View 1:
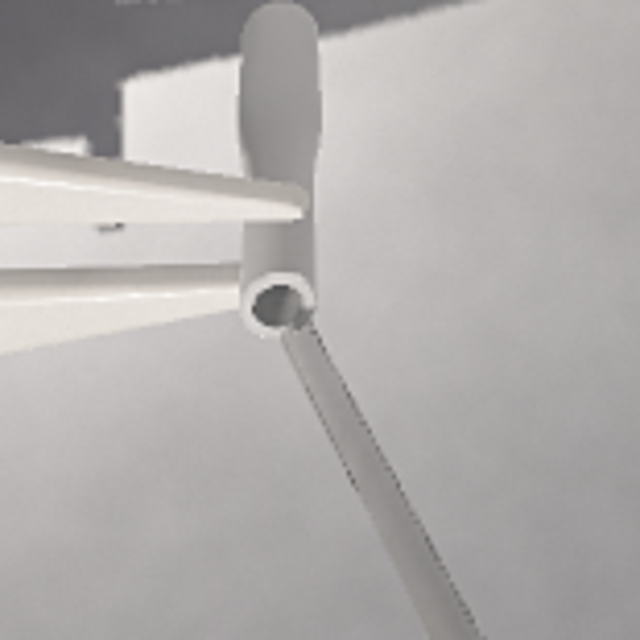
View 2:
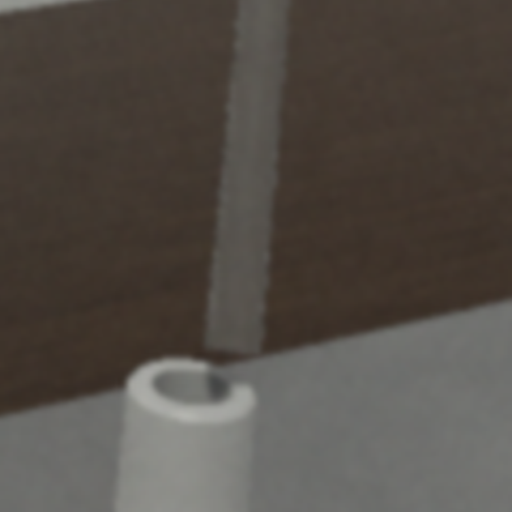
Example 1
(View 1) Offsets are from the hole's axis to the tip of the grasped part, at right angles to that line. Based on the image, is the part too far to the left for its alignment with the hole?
No
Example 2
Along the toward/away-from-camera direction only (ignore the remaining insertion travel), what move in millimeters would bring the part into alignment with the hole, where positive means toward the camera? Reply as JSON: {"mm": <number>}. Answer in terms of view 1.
{"mm": 3}
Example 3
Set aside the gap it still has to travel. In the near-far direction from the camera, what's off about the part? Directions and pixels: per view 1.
It's too far from the camera.
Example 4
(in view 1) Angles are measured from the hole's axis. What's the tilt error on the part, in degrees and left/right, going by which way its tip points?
17° left
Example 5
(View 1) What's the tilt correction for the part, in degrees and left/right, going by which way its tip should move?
17° right
